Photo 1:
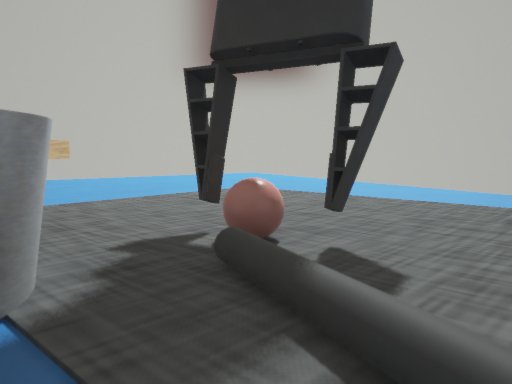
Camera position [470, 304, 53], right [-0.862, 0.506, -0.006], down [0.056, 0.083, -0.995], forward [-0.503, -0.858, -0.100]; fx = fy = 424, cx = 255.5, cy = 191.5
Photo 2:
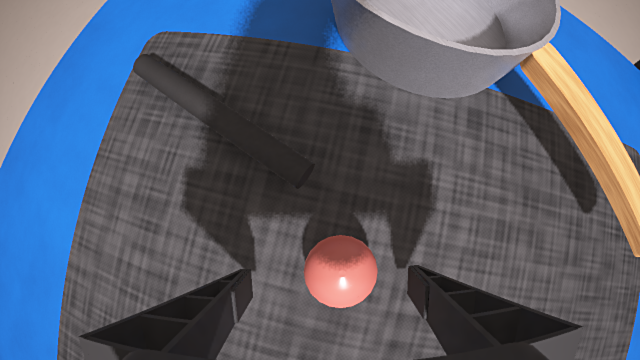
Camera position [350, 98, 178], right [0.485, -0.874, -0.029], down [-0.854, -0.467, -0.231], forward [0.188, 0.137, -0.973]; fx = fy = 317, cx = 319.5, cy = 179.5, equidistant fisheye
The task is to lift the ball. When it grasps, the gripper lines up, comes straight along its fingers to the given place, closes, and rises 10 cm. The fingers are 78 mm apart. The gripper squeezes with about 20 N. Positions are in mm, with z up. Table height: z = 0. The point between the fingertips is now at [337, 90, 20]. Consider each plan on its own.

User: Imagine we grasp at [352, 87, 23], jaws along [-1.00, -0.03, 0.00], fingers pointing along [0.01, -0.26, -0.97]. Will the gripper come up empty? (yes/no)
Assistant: no

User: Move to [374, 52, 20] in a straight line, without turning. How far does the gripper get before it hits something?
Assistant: About 28 mm

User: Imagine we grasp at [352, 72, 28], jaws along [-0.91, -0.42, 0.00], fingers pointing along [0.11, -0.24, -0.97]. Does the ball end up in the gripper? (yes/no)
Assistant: no

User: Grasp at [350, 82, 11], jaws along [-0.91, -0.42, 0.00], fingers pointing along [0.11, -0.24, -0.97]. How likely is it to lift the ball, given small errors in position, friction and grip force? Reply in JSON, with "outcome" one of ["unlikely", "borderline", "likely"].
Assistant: {"outcome": "likely"}

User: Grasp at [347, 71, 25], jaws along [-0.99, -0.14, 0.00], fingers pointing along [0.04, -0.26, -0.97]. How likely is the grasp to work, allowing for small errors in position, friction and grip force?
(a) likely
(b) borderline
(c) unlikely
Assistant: c

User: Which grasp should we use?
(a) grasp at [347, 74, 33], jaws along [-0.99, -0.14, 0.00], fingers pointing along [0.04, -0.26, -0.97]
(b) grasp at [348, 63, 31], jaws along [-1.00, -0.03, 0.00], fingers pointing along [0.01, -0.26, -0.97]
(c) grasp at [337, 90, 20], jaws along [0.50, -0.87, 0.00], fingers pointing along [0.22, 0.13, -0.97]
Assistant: (c)

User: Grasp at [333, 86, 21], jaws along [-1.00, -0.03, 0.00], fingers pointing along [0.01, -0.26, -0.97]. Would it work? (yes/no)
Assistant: yes
